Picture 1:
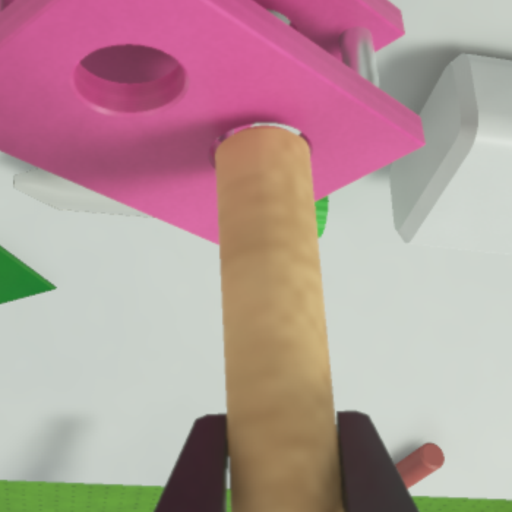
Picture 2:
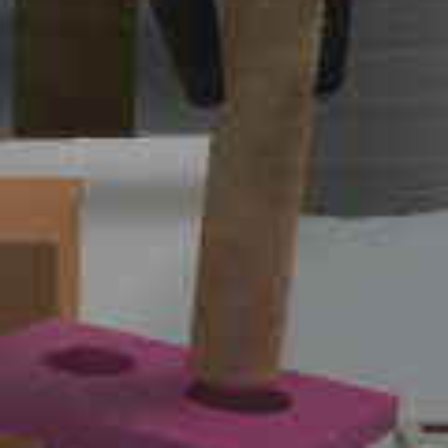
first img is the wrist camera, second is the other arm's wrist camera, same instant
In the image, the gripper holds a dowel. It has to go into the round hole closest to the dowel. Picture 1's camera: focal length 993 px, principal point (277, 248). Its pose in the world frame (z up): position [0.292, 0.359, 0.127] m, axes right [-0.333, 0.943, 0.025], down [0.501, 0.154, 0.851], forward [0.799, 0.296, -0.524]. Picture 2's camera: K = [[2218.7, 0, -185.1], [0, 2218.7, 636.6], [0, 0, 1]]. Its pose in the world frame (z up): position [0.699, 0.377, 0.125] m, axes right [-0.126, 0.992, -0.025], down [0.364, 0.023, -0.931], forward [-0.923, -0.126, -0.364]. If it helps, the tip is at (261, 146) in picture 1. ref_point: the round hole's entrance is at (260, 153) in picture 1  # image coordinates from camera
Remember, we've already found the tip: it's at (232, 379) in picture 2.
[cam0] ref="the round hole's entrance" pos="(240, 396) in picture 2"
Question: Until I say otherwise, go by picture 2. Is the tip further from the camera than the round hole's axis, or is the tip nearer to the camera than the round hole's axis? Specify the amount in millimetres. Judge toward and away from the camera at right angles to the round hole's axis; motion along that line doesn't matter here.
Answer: 3.4 mm further

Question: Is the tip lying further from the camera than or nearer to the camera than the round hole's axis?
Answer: further

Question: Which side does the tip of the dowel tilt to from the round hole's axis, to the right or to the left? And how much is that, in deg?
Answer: 1 deg right
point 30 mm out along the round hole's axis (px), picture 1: (278, 352)
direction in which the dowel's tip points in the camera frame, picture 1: [-0.07, -0.88, 0.47]
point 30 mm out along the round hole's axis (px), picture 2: (268, 180)
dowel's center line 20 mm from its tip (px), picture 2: (247, 238)
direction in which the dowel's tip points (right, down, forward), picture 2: [-0.03, 0.91, 0.41]
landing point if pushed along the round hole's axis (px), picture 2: (230, 388)
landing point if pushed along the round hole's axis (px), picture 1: (261, 139)
